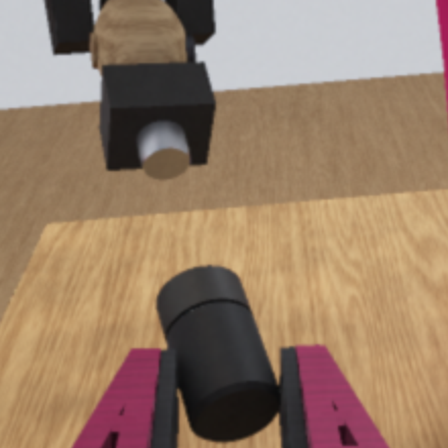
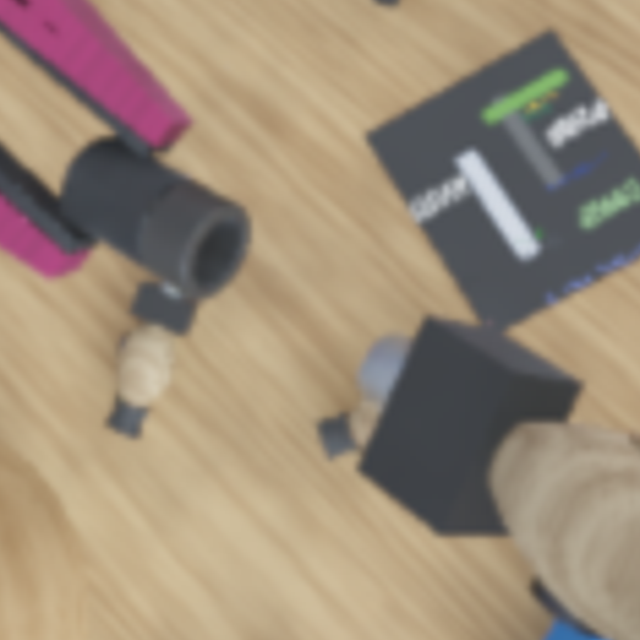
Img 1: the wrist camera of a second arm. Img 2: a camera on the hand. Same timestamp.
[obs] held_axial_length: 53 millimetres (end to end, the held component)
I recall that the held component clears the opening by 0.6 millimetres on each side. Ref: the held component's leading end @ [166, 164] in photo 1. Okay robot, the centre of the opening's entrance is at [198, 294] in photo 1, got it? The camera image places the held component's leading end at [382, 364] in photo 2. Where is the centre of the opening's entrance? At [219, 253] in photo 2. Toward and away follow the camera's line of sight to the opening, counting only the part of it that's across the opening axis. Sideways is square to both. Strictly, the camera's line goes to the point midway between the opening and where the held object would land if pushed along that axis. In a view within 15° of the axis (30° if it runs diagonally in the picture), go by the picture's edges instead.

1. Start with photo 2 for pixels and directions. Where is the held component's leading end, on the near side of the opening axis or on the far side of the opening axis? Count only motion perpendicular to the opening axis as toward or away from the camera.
Near side

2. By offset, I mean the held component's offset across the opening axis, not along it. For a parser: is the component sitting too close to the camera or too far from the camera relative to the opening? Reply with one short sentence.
It is too close to the camera.

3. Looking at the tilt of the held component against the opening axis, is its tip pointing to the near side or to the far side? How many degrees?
5° to the far side

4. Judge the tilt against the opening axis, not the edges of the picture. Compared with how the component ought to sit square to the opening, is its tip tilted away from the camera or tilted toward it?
Away from the camera
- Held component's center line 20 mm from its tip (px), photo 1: [148, 85]
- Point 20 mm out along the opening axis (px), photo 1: [171, 208]
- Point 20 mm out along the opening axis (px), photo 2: [347, 330]
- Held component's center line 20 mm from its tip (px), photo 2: [537, 473]
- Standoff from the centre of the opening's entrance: 2.7 cm
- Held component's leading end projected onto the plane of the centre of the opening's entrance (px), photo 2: [201, 255]
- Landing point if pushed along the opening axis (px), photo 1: [204, 277]
